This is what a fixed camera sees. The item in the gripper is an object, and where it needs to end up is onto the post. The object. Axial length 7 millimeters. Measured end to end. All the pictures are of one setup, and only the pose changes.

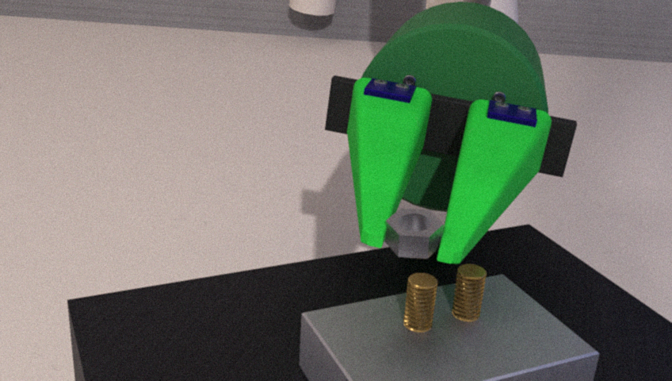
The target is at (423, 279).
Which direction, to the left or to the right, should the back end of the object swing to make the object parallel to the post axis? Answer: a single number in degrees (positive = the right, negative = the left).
+2
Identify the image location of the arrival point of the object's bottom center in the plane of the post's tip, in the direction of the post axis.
(409, 277)
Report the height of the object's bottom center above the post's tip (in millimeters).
10 mm

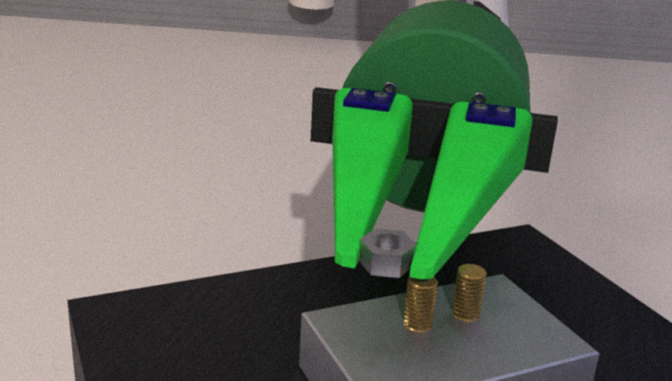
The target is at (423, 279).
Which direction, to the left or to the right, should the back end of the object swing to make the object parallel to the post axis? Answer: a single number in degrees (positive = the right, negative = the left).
0
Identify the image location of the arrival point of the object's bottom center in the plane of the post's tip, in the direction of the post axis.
(385, 273)
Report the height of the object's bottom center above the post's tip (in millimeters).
3 mm

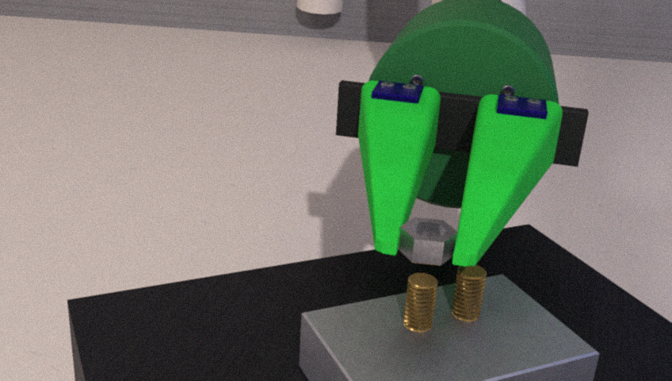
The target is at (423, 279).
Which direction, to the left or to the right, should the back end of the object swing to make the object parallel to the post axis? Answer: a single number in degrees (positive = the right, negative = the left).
0
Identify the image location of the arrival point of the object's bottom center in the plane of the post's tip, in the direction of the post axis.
(423, 279)
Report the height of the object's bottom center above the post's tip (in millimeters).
8 mm

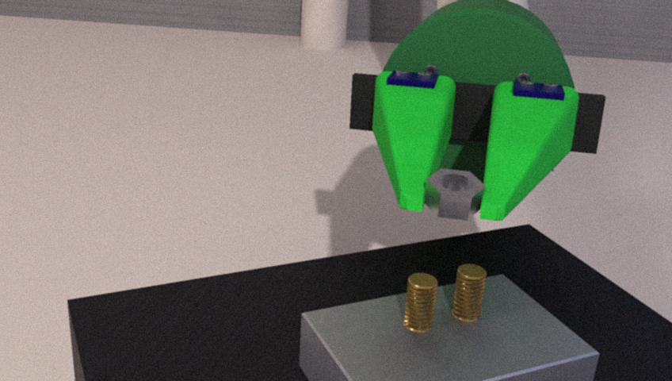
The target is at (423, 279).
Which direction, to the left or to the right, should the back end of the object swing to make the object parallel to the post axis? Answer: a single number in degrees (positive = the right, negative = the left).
-2
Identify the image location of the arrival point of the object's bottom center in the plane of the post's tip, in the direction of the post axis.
(441, 281)
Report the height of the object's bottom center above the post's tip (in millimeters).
22 mm

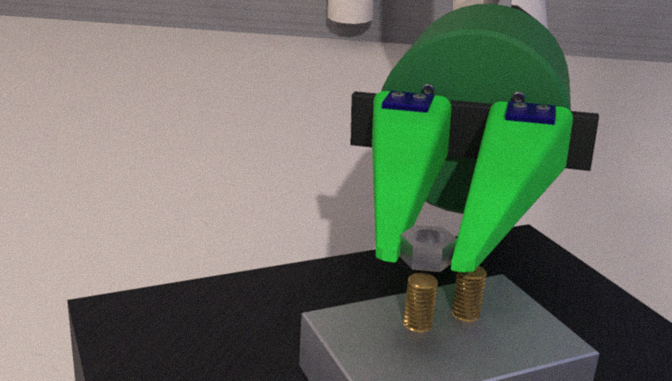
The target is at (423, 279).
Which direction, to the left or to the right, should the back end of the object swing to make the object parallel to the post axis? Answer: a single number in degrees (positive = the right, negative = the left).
+2
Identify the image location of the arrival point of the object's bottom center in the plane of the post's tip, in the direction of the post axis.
(425, 273)
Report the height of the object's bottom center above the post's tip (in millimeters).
4 mm

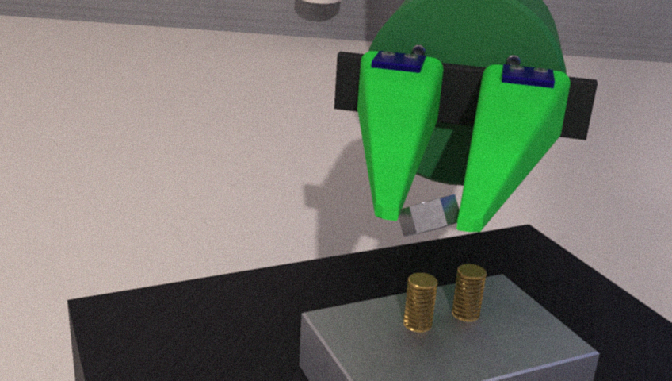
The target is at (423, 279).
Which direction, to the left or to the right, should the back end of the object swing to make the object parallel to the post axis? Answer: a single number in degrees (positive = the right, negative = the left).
+22
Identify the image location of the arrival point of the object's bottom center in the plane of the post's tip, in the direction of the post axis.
(424, 296)
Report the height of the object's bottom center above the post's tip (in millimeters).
19 mm
